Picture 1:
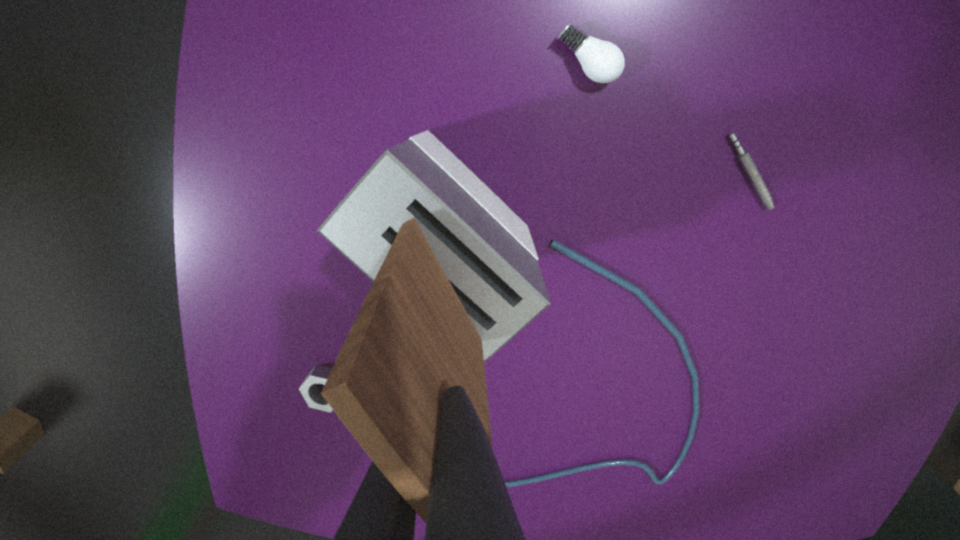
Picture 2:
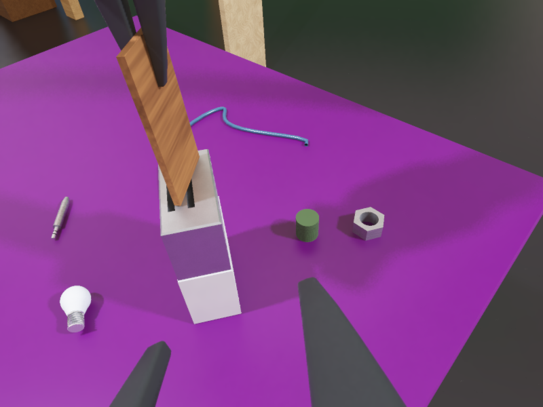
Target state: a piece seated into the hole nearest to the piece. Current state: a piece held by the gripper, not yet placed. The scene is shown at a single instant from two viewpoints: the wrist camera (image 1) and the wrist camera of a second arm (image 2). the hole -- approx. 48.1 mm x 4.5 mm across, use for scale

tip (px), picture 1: (443, 283)
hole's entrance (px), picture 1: (440, 280)
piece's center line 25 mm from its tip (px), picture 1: (441, 314)
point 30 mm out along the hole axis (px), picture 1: (429, 319)
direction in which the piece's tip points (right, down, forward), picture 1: [-0.04, -0.32, 0.95]
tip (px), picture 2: (187, 179)
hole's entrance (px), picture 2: (188, 182)
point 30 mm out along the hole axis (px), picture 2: (178, 145)
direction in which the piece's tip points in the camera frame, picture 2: [0.10, 0.70, 0.71]
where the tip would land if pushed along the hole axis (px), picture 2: (188, 180)
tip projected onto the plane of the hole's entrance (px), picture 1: (443, 283)
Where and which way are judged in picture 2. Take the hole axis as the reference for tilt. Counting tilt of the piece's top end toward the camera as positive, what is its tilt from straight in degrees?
-2°
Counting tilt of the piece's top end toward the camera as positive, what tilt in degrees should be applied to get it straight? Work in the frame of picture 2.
2°
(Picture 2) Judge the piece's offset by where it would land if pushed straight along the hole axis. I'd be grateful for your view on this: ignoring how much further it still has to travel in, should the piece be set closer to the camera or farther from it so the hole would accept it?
closer
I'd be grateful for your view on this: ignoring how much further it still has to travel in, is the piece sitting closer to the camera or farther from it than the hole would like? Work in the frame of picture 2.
farther
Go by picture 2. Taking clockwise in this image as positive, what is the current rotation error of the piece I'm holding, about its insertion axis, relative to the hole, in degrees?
+19°
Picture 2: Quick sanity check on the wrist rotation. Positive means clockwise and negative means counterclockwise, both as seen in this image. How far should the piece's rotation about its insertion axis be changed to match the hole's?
-19°
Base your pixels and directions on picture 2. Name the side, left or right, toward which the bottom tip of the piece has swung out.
right
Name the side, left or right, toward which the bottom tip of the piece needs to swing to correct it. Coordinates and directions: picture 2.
left
